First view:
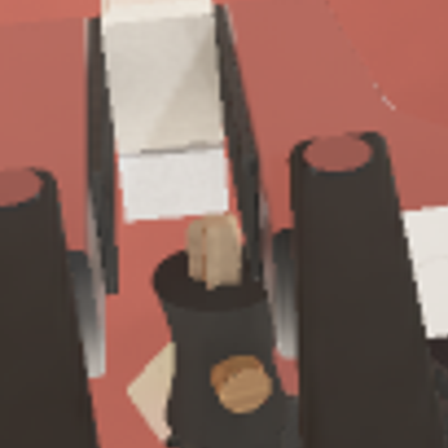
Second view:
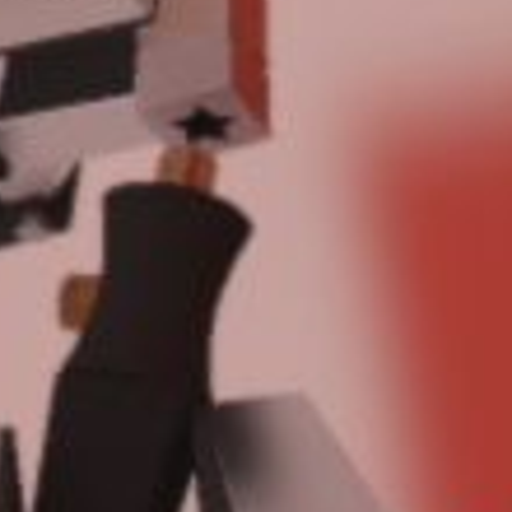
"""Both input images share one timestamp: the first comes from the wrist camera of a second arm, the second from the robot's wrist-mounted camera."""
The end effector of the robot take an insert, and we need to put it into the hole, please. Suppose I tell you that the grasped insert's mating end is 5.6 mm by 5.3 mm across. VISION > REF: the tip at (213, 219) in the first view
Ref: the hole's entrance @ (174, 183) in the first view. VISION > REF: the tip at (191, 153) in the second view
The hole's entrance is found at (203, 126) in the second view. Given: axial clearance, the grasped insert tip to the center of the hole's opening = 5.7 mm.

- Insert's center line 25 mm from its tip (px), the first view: (227, 411)
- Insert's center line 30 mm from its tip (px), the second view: (120, 450)
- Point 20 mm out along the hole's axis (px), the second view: (202, 302)
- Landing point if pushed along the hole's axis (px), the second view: (191, 105)
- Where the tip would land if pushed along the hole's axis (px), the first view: (210, 177)

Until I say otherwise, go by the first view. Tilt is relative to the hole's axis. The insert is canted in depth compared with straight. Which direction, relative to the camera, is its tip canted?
Away from the camera

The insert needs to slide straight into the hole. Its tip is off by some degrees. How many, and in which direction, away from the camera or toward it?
12 degrees, away from the camera.

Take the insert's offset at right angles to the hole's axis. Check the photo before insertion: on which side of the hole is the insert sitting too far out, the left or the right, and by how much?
The right, 4 mm

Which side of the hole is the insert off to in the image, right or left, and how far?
Right, 4 mm

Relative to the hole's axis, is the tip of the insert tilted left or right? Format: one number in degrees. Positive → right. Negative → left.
+1
